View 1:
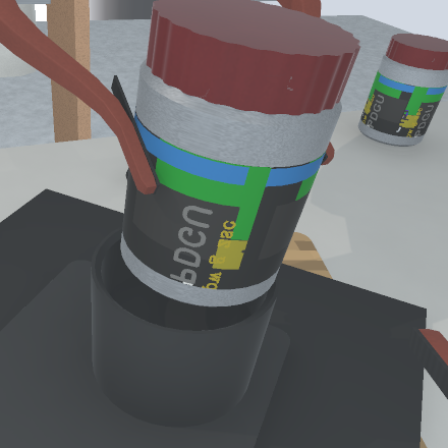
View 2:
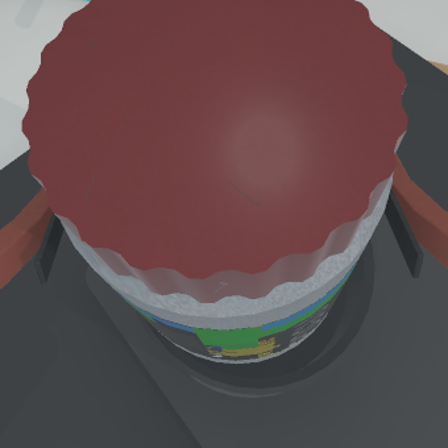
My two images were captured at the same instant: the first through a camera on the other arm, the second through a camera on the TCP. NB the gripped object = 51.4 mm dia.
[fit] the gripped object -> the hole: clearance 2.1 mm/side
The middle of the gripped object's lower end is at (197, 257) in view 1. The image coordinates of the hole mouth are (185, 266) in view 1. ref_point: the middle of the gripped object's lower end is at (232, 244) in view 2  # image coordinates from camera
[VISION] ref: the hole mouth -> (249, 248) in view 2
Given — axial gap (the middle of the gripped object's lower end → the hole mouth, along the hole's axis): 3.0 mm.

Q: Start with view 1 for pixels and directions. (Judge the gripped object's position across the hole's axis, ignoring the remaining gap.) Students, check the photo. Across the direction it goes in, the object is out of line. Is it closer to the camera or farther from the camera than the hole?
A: Farther

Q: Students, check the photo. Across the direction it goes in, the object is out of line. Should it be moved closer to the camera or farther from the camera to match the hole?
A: Closer

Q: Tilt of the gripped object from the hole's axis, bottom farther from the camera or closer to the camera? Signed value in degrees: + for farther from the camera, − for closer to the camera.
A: 0

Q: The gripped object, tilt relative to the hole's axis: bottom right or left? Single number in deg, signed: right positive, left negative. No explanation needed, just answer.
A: -4

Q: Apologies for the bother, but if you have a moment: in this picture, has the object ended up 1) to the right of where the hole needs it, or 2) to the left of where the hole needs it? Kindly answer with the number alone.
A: 1

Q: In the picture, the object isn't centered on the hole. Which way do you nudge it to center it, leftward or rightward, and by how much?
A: Leftward, 3.5 mm
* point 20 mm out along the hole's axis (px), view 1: (193, 214)
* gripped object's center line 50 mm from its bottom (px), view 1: (235, 104)
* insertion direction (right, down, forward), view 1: [-0.07, 0.74, 0.67]
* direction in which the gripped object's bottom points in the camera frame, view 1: [-0.13, 0.73, 0.67]
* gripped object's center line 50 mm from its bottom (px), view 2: (217, 150)
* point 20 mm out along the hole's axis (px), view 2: (252, 223)
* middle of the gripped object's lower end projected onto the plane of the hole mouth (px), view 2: (232, 248)
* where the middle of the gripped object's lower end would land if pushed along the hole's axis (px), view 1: (196, 264)

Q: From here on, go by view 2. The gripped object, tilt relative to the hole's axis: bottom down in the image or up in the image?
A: down
